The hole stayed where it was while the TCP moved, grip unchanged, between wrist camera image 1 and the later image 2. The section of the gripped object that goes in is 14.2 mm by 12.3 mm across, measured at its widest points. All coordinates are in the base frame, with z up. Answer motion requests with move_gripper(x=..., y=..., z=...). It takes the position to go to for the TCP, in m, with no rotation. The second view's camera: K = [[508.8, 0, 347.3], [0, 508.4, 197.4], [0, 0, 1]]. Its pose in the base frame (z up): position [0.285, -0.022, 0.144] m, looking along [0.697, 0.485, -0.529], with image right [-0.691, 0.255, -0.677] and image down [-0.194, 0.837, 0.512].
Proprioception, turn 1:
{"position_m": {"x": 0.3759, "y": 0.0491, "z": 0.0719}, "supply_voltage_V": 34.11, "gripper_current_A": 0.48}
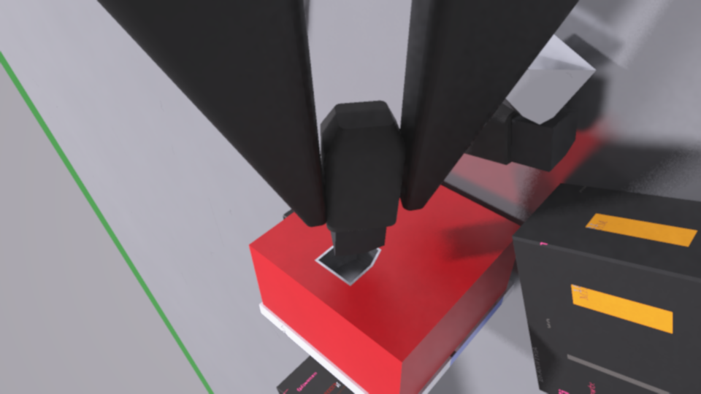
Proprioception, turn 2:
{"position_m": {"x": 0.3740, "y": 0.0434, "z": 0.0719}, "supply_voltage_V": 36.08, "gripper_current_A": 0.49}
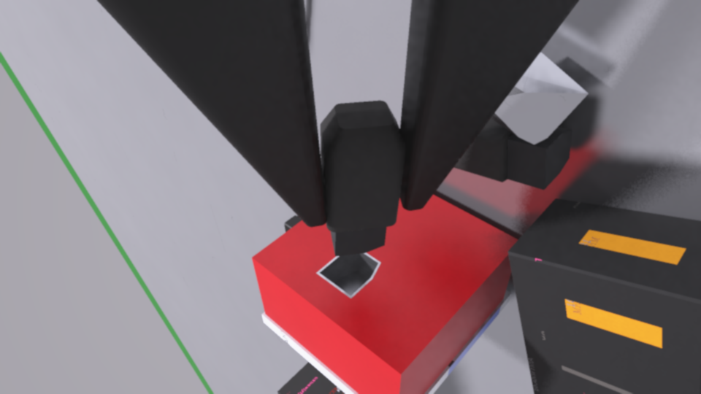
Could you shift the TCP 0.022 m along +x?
move_gripper(x=0.3960, y=0.0434, z=0.0719)
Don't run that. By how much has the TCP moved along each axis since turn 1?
{"x": -0.0019, "y": -0.0057, "z": 0.0000}
